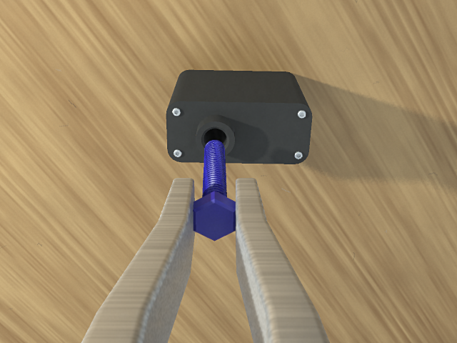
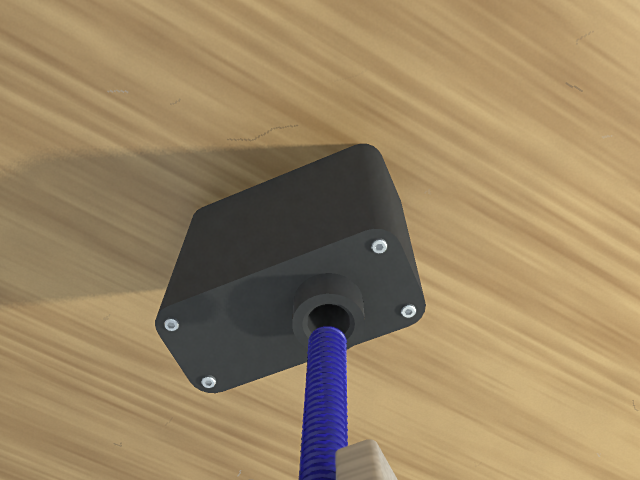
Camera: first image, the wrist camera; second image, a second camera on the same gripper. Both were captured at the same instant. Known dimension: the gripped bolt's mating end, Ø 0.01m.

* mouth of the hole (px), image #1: (215, 140)
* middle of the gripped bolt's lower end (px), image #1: (214, 148)
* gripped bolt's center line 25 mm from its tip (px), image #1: (214, 171)
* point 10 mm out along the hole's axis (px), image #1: (214, 147)
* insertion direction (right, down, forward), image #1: [0.00, -0.43, 0.91]
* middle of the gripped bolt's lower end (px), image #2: (327, 341)
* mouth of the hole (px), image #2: (328, 324)
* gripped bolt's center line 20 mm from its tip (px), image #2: (325, 392)
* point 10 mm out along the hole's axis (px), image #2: (329, 347)
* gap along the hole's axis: 9 mm
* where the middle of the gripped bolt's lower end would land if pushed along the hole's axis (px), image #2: (327, 321)
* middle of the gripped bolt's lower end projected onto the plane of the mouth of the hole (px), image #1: (215, 142)

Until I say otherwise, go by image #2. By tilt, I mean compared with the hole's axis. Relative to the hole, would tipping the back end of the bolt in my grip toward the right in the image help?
Yes

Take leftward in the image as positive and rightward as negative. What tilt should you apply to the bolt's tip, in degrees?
2°

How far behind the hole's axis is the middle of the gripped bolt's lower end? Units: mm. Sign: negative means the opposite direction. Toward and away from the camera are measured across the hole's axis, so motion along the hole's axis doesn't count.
-1

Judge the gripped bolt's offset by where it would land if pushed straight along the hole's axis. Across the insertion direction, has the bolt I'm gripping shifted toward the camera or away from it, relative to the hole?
It has shifted toward the camera.

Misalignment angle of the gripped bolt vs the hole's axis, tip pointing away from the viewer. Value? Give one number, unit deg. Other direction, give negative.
0
